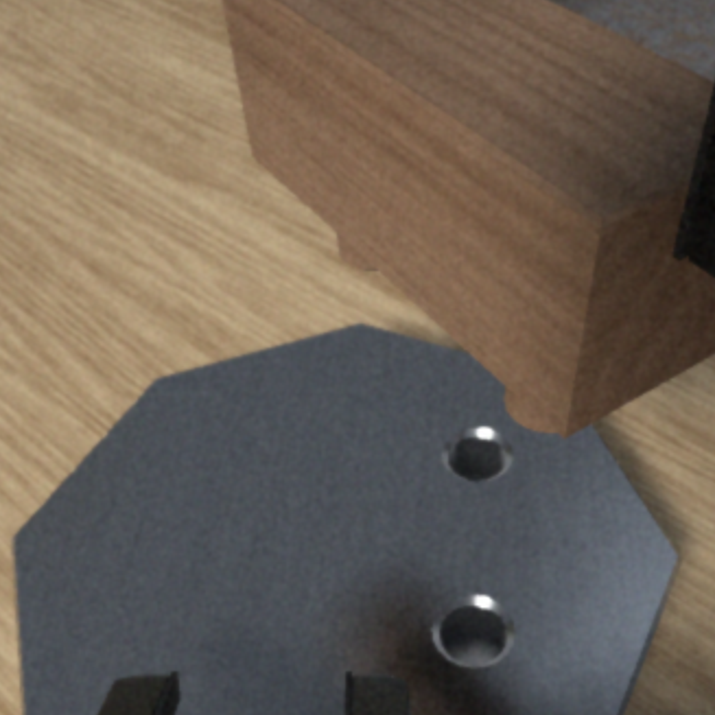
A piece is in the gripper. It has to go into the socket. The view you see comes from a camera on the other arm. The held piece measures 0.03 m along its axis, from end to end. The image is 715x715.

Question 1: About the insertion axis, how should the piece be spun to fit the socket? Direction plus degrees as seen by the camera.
CW 38°
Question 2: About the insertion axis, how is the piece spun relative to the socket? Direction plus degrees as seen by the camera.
CCW 38°
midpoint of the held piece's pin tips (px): (453, 320)
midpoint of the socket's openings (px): (475, 535)
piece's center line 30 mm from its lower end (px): (457, 29)
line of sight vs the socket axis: 36 degrees
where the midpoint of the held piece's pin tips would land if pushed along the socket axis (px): (452, 532)
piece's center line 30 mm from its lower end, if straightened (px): (455, 30)
